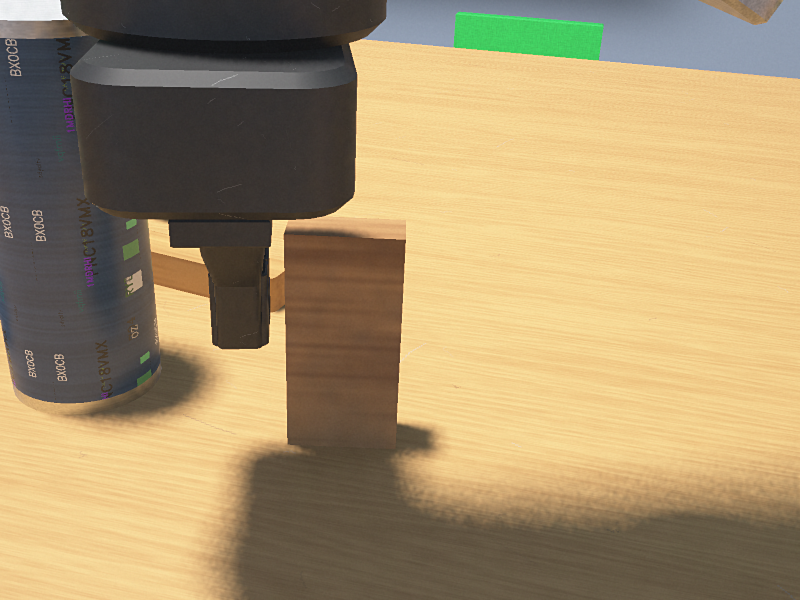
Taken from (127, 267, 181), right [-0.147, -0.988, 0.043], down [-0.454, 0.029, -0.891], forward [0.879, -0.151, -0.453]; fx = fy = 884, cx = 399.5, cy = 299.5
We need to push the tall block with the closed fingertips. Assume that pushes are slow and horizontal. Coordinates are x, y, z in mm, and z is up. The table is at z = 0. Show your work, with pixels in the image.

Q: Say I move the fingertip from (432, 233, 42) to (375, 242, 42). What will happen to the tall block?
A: Center of mass: (344, 336)
Path: (354, 260) to (344, 335)
The push is 42 mm up, and the edge of the base is 8 mm past the center of mass.
Tipping takes table friction over about 0.2, and most tables have more.
Answer: It starts to tip over.
